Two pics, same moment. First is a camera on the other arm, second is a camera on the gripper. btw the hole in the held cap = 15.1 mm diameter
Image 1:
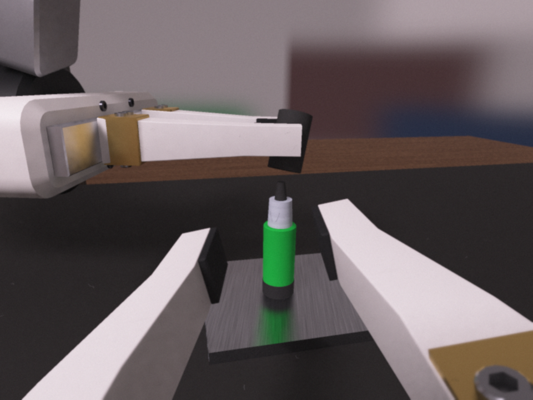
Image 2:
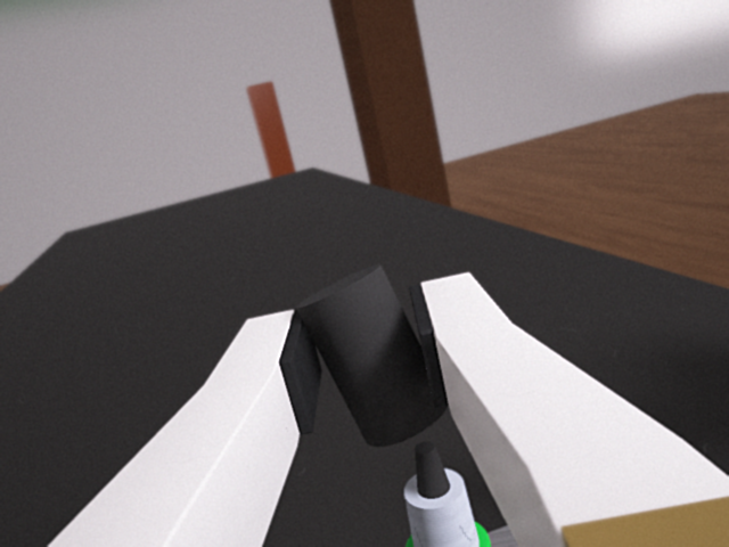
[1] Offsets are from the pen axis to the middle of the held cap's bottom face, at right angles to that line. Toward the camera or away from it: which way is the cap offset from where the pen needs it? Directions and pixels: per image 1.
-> Away
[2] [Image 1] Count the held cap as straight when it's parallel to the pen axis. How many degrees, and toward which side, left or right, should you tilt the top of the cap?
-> 10 degrees, left
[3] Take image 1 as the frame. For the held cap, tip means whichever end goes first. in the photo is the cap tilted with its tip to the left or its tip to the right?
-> left
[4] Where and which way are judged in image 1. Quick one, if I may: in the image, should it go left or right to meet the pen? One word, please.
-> left
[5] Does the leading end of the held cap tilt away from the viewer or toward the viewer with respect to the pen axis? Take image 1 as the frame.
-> toward
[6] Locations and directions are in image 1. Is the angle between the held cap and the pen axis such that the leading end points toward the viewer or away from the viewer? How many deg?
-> 15° toward
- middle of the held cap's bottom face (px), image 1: [284, 170]
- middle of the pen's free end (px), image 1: [281, 181]
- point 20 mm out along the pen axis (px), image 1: [282, 144]
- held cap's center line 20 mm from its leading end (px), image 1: [291, 132]
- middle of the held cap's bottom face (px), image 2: [407, 420]
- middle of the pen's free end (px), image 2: [424, 447]
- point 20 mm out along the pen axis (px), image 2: [404, 357]
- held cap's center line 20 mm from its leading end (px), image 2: [361, 331]
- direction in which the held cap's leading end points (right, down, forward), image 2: [0.45, 0.89, 0.10]
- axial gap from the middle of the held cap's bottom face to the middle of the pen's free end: 5.8 mm
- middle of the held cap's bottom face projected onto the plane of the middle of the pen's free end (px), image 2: [412, 445]
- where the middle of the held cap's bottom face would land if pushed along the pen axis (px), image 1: [283, 180]
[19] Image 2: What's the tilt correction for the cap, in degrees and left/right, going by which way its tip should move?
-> 14° left
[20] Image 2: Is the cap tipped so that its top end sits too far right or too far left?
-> left
